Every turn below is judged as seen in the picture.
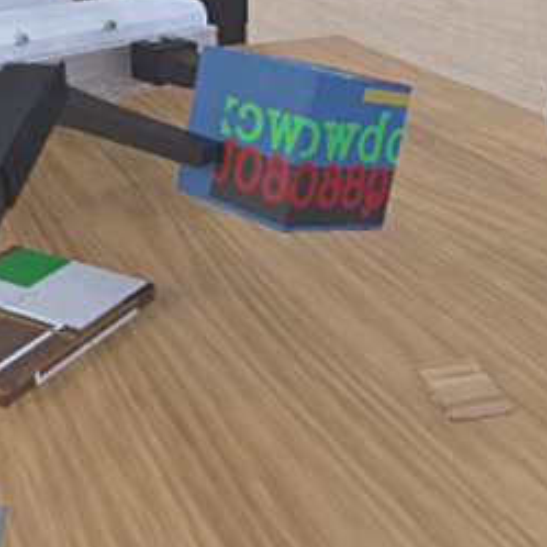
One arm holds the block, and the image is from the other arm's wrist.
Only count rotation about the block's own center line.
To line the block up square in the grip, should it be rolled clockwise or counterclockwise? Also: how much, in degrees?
Counterclockwise, 16 deg
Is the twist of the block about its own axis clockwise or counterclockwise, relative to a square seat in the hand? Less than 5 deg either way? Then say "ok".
Clockwise
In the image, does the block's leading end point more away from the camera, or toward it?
Toward
